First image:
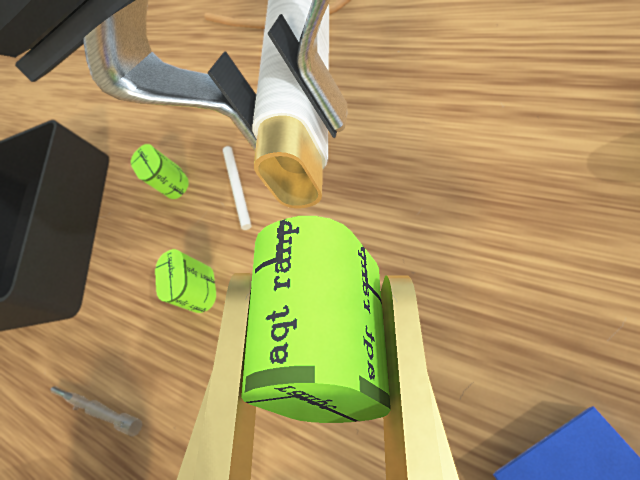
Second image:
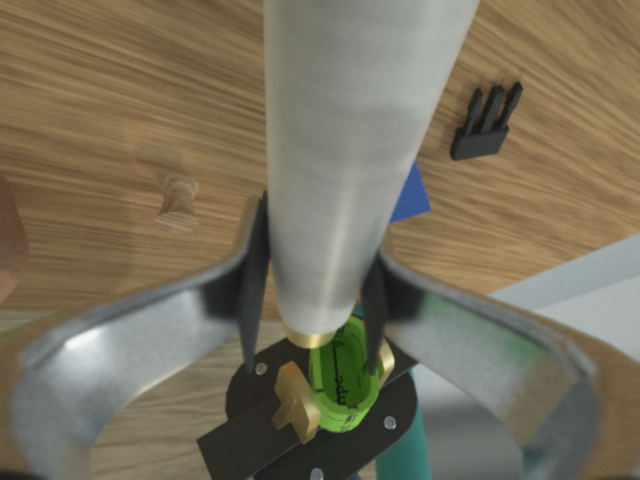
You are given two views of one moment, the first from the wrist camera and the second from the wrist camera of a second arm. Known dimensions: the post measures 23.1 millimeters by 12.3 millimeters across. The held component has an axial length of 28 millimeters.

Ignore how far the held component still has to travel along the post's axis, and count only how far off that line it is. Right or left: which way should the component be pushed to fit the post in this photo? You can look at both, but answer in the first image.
It should be pushed to the left.

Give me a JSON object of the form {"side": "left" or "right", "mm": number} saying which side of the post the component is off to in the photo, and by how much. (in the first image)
{"side": "right", "mm": 7.4}

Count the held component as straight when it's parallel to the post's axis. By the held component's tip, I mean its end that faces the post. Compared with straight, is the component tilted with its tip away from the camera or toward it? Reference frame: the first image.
It's tilted with its tip away from the camera.

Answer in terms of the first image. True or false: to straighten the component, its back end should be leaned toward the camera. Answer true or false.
false

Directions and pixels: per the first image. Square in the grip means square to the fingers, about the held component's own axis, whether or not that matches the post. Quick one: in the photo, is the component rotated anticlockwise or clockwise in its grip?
It's rotated anticlockwise in its grip.

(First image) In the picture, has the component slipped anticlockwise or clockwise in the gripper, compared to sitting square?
anticlockwise

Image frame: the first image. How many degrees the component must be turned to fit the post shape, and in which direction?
6.9° clockwise

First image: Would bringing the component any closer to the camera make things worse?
Yes
